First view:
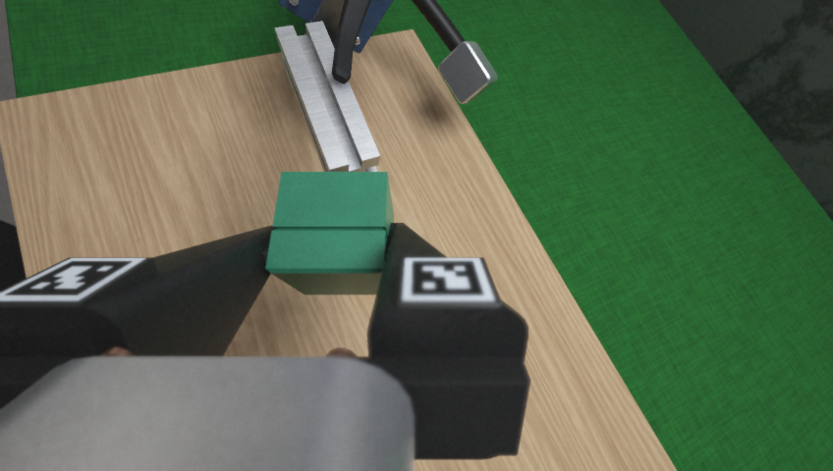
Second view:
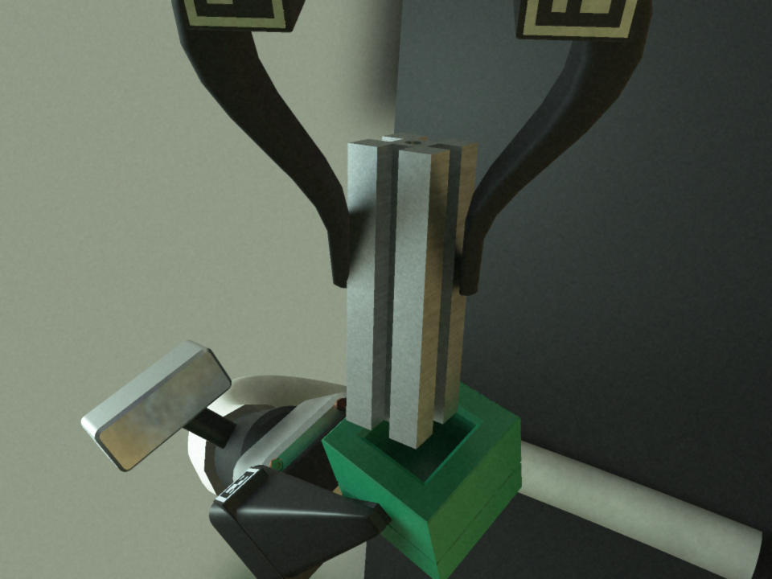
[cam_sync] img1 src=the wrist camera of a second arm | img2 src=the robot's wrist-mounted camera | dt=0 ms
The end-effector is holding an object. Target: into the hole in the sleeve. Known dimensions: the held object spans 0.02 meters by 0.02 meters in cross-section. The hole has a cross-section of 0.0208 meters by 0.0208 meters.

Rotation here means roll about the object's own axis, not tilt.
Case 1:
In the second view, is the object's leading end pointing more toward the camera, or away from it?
away
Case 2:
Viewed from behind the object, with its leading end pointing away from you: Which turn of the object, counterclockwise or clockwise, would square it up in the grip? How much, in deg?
counterclockwise, 28 deg
